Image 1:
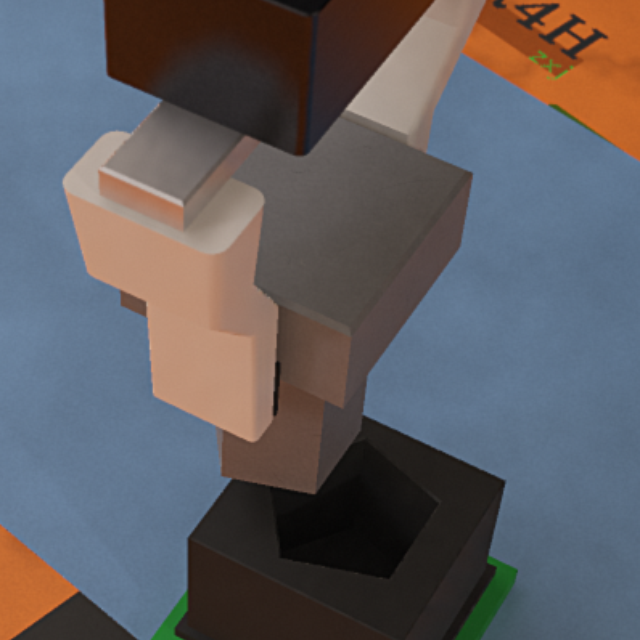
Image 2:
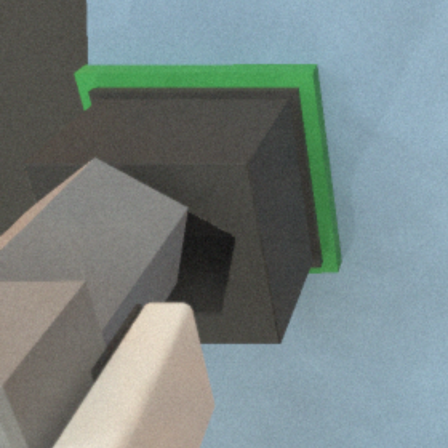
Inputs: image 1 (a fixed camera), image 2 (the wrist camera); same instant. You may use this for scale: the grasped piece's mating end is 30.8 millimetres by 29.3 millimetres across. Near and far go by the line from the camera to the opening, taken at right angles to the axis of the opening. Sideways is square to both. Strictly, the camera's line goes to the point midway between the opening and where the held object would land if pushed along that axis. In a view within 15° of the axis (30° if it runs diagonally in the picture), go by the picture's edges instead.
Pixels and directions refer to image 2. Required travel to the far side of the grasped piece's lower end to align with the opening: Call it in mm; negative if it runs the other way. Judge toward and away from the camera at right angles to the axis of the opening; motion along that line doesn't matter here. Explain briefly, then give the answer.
Image 2: tip at [115, 229], opening at [159, 260]
Image 1: tip at [281, 435], opening at [349, 507]
Let g be the gap along the axis, d the offset away from image 2's camera, and s the offset to the right in image 2
s ≈ -10.8 mm
In image 2 it looks -1.1 mm out along the axis: 0.67 g + 0.74 d + 0.03 s = -1.1
In image 1 it looks 13.0 mm out along the axis: 0.59 g - 0.72 d + 0.36 s = 13.0
Solving: g = 13.0 mm, d = -12.8 mm
Final answer: 12.8
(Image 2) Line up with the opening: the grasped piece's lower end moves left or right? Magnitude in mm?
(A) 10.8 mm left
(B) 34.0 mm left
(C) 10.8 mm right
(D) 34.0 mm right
C
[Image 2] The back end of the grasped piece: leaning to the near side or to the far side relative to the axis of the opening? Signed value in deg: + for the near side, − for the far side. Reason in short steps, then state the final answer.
If it were straight, the grasped piece would be seen about 42° from end-on
It's seen about 42° from end-on
Its back end leans 42 - 42 = 0°
Final answer: 0
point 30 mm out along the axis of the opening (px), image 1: [360, 416]
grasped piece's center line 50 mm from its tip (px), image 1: [294, 263]
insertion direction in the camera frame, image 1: [-0.03, 0.58, 0.81]
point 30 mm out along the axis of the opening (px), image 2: [94, 354]
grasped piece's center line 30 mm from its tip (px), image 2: [31, 331]
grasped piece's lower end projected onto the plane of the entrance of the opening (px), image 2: [143, 195]
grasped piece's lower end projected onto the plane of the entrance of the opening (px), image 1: [278, 473]
